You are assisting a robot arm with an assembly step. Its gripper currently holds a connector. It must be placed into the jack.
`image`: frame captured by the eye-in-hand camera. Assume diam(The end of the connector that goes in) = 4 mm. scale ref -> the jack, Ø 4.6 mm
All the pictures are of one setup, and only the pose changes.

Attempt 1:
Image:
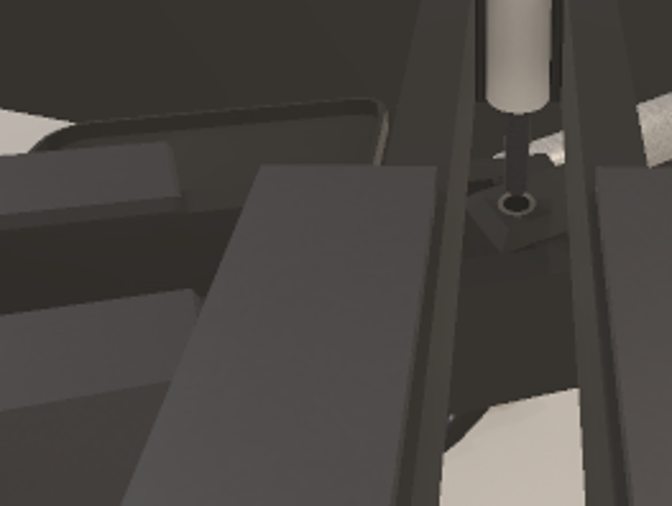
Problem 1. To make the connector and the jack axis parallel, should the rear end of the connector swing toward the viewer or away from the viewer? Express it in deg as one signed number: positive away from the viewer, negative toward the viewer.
0
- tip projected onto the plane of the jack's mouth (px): (516, 203)

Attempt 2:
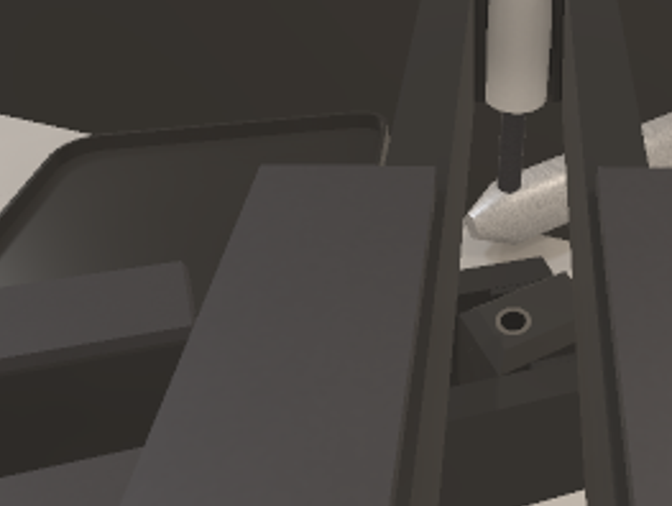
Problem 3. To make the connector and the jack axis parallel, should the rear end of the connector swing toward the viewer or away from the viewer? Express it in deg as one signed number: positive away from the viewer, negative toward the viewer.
-1
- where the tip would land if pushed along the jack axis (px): (507, 321)
